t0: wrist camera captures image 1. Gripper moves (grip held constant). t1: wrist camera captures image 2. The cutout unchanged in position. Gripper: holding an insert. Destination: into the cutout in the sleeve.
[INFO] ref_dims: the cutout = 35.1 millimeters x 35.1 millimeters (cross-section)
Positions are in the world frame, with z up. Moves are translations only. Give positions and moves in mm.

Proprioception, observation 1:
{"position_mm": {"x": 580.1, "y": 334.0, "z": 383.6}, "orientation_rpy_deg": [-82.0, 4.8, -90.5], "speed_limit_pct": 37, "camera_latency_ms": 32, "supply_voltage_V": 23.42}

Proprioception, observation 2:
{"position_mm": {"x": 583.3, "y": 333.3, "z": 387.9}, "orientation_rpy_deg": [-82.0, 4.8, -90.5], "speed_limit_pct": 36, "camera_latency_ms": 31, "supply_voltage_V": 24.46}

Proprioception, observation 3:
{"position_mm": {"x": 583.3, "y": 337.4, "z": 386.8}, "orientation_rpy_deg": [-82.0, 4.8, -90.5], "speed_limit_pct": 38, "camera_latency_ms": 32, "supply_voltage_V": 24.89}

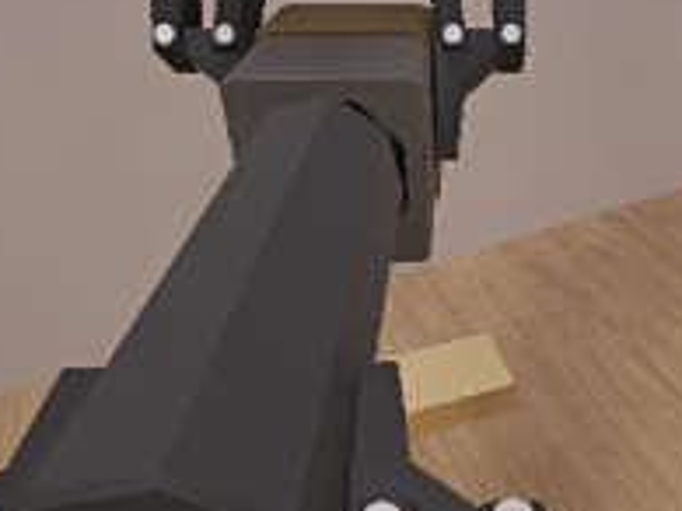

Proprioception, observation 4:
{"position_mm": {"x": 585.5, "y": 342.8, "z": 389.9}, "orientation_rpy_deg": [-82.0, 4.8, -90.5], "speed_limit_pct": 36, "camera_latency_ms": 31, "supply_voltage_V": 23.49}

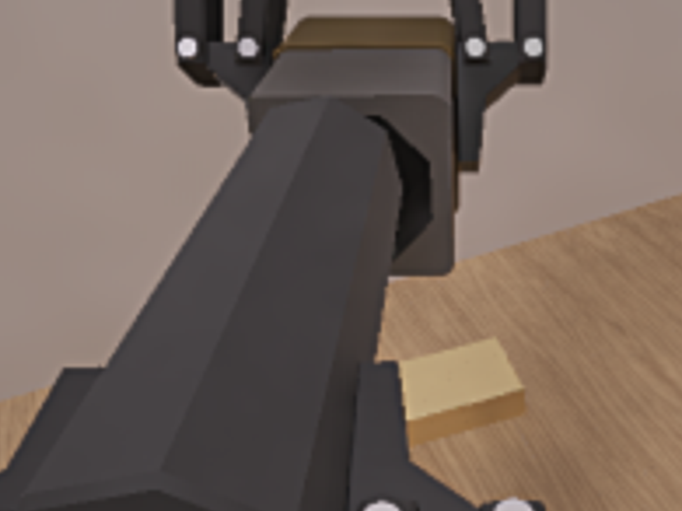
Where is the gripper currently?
{"x": 585.5, "y": 342.8, "z": 389.9}

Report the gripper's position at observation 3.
{"x": 583.3, "y": 337.4, "z": 386.8}
